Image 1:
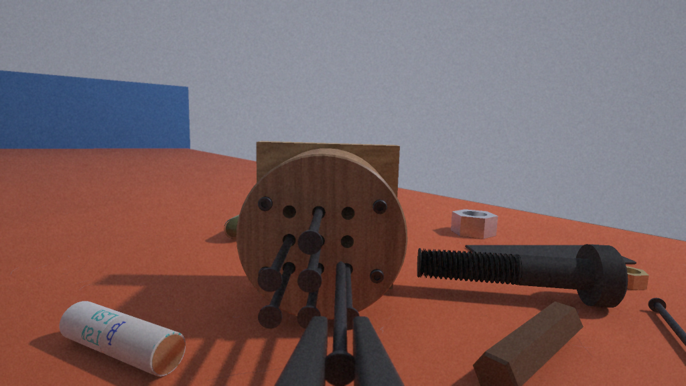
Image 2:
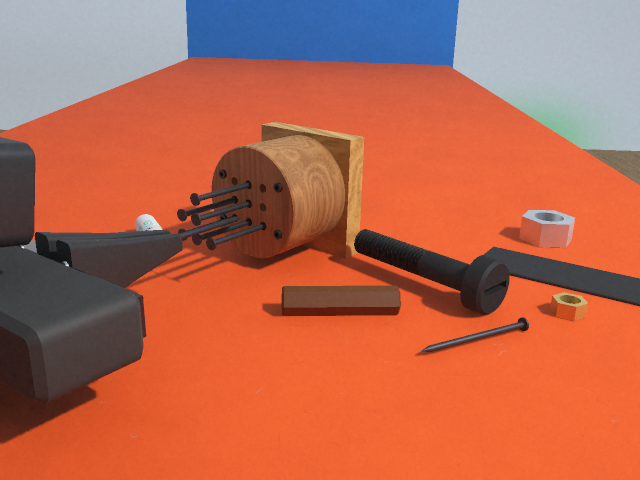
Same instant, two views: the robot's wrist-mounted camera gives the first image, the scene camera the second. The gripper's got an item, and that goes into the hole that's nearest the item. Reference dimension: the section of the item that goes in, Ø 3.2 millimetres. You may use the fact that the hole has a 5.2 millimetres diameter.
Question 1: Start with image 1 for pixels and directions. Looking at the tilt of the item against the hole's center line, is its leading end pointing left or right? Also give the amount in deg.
0.0 deg
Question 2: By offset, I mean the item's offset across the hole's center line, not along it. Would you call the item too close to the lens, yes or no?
No
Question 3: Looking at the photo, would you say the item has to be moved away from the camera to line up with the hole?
No
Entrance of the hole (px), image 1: (347, 241)
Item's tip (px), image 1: (340, 261)
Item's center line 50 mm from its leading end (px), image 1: (340, 334)
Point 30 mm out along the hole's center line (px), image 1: (348, 268)
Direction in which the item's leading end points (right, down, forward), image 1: [-0.02, -0.16, 0.99]
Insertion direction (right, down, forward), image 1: [-0.02, -0.16, 0.99]
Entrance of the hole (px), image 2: (262, 207)
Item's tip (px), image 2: (240, 217)
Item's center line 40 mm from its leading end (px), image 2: (186, 234)
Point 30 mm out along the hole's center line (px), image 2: (225, 219)
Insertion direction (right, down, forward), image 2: [0.61, -0.26, 0.75]
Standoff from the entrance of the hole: 16.1 mm
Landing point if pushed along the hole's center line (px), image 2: (259, 211)
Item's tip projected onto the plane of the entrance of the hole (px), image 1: (341, 248)
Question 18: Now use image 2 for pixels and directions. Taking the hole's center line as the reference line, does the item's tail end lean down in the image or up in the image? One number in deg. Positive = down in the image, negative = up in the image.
0.0
